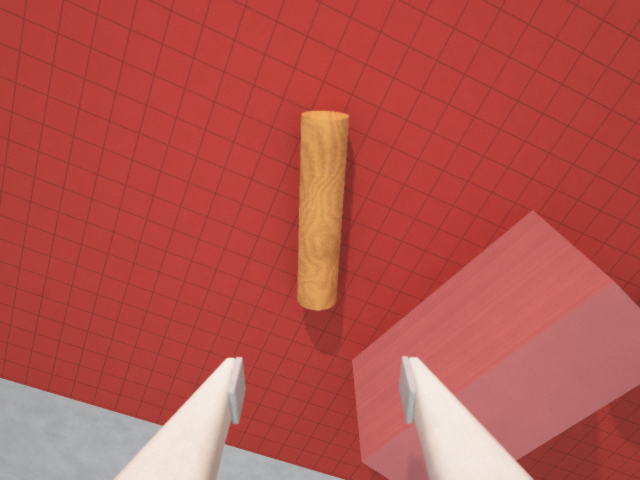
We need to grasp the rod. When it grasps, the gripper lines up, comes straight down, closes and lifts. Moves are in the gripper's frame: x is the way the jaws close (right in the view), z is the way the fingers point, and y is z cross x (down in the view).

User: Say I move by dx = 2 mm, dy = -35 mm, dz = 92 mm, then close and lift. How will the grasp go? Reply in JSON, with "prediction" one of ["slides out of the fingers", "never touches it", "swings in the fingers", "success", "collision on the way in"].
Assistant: {"prediction": "success"}
